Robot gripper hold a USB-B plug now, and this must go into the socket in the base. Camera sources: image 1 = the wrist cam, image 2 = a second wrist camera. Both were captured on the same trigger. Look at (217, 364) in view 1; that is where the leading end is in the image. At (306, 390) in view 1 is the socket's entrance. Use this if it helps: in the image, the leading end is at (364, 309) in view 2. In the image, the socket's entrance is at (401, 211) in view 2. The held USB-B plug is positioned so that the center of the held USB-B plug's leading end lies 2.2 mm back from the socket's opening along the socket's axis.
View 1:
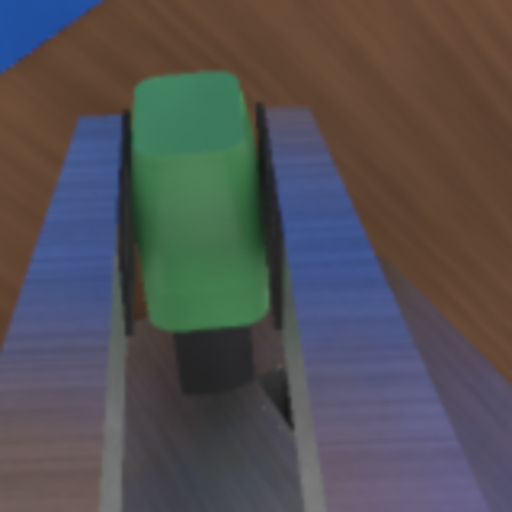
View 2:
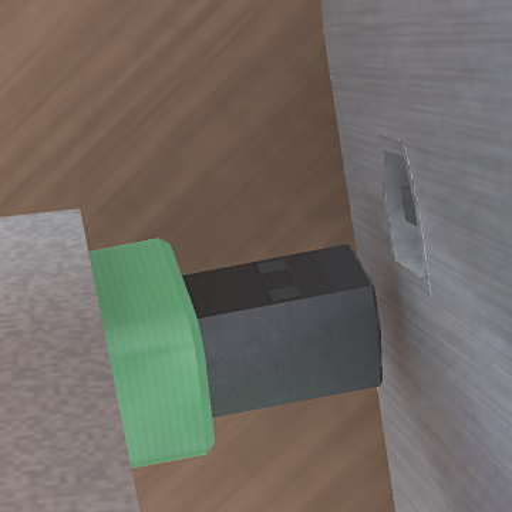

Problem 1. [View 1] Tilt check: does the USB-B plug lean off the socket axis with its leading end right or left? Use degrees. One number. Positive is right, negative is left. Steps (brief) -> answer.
Leading end at (217, 364)
30 mm back along its center line: (189, 125)
If it were straight, that would be at (182, 118)
The difference has a component of 6.5 px right
At about 11.63 px/mm, that's 6.5 / 11.63 = 0.6 mm
Its rear end leans asin(0.6 / 30) = 1° that way, so its leading end points left
=> -1

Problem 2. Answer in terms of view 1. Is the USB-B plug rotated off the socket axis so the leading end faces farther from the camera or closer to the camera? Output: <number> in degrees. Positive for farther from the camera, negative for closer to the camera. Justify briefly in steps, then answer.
Leading end at (217, 364)
30 mm back along its center line: (189, 125)
If it were straight, that would be at (182, 118)
The difference has a component of 8.1 px closer to the camera
At about 6.42 px/mm, that's 8.1 / 6.42 = 1.3 mm
Its rear end leans asin(1.3 / 30) = 2° that way, so its leading end points farther from the camera
=> 2

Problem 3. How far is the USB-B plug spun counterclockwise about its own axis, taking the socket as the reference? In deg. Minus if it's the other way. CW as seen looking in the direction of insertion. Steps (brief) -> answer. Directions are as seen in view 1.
Across its leading end, its midline runs from (181, 367) to (253, 361)
Matched to the socket, that would run from (184, 377) to (249, 351)
So it's rolled about 23° clockwise
=> -23

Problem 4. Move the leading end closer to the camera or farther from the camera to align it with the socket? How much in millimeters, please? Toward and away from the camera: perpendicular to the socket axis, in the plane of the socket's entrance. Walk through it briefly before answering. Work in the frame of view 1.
View 1: leading end at (217, 364), socket at (306, 390)
View 2: leading end at (364, 309), socket at (401, 211)
Let g be the gap along the axis, d the offset away from view 1's camera, and s the offset to the right in view 1
s ≈ -8.6 mm
In view 1 it looks 3.1 mm out along the axis: 0.68 g + 0.73 d + 0.04 s = 3.1
In view 2 it looks 3.5 mm out along the axis: 0.98 g + 0.17 d - 0.1 s = 3.5
Solving: g = 2.2 mm, d = 2.6 mm
=> 2.6 mm closer
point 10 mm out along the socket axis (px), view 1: (300, 316)
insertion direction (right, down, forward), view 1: [0.13, 0.81, 0.58]
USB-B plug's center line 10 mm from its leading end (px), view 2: (219, 336)
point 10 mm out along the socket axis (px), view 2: (244, 240)
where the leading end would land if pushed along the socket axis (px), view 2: (396, 303)
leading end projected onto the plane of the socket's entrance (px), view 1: (219, 379)

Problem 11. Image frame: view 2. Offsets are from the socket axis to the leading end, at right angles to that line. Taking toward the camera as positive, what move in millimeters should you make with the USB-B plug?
6.9 mm

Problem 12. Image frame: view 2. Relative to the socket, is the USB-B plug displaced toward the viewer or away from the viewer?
Away from the viewer

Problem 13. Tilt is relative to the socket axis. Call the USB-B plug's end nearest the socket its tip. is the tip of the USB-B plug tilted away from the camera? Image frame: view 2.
yes
